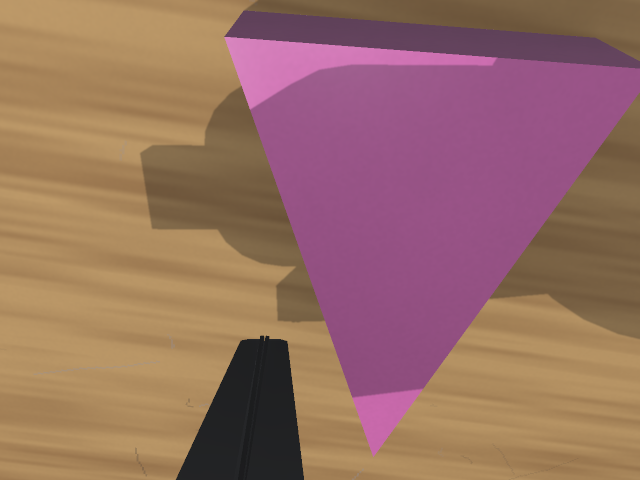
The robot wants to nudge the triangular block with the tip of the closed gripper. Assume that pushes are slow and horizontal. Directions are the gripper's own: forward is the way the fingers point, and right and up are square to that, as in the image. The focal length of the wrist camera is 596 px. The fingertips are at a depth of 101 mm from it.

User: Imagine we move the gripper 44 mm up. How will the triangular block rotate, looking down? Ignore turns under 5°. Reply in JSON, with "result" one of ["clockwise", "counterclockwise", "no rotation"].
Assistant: {"result": "clockwise"}

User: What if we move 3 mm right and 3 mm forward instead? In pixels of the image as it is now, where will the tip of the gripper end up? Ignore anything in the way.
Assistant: (284, 342)
